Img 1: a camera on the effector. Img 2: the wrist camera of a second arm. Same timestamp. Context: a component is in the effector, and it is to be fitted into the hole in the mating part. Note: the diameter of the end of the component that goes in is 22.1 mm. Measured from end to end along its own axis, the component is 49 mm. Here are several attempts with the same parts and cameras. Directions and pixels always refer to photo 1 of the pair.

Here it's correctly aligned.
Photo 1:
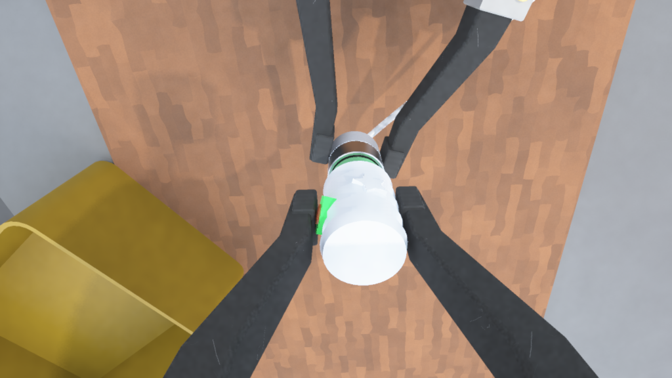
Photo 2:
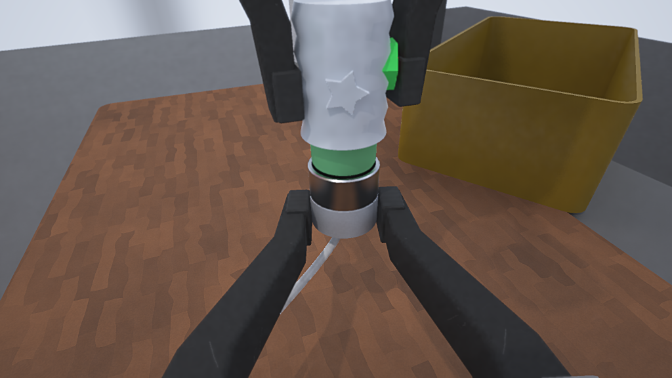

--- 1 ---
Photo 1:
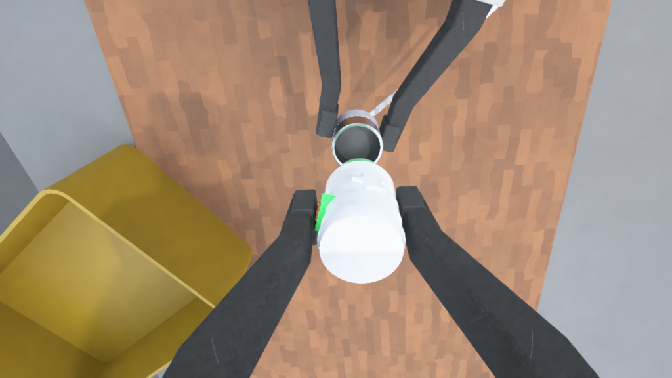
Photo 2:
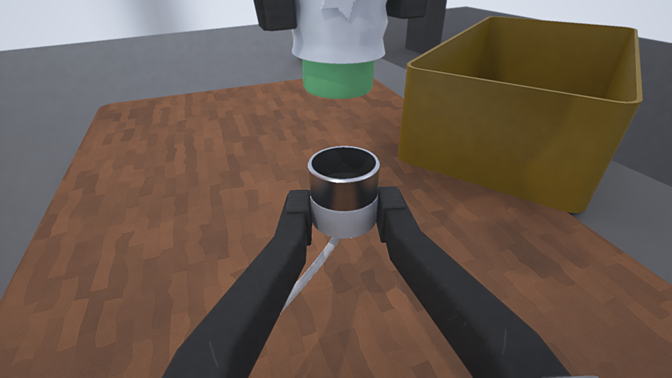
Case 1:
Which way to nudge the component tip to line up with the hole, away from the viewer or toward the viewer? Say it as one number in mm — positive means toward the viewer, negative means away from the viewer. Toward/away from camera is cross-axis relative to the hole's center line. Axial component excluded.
+5.4
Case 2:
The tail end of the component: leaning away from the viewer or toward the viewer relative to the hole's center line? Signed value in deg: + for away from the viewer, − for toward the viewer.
-1
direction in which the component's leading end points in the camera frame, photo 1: [0.05, -0.46, 0.89]
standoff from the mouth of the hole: 24.4 mm

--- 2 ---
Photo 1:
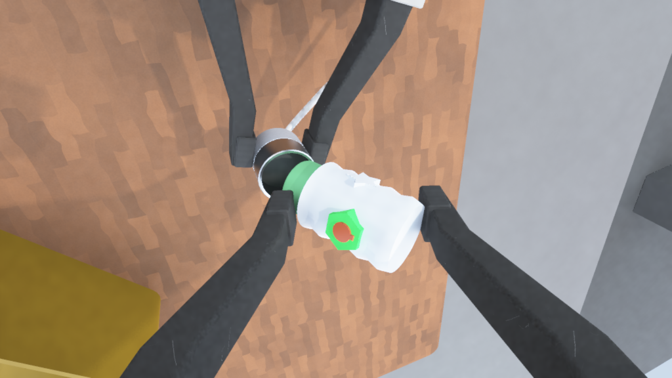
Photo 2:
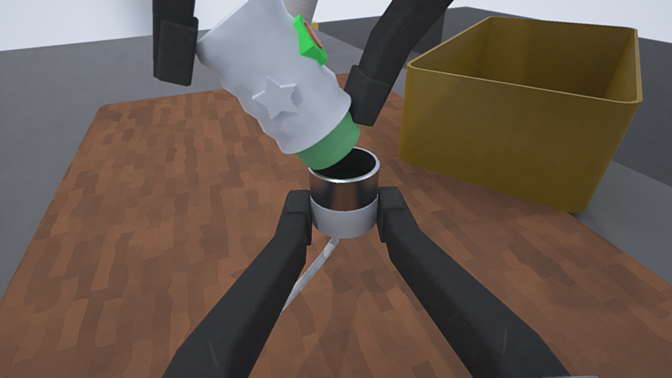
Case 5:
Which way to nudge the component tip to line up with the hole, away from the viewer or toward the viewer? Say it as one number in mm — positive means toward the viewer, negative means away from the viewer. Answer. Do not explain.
+2.0
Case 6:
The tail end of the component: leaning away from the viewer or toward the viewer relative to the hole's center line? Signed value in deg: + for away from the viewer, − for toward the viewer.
+17
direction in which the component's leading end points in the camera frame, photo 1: [-0.80, -0.38, 0.46]
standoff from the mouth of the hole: 5.9 mm

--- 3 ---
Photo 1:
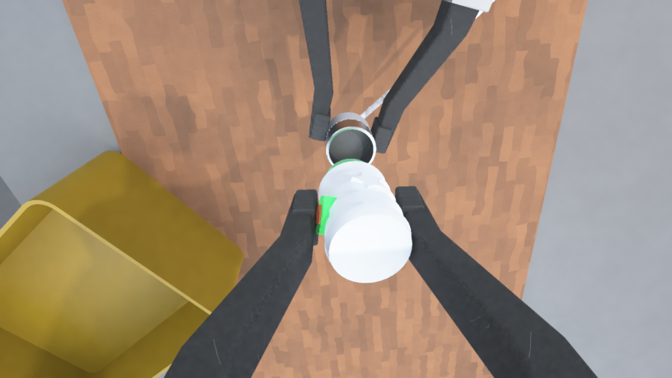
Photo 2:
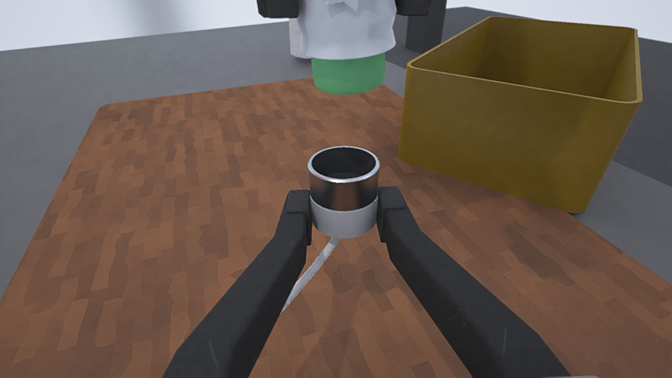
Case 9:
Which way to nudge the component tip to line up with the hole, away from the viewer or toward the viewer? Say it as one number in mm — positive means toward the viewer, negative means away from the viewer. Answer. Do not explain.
+2.5
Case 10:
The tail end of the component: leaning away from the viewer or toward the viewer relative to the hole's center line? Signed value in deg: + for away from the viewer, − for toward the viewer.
-1
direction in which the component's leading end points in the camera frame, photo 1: [-0.10, -0.45, 0.89]
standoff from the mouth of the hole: 26.5 mm
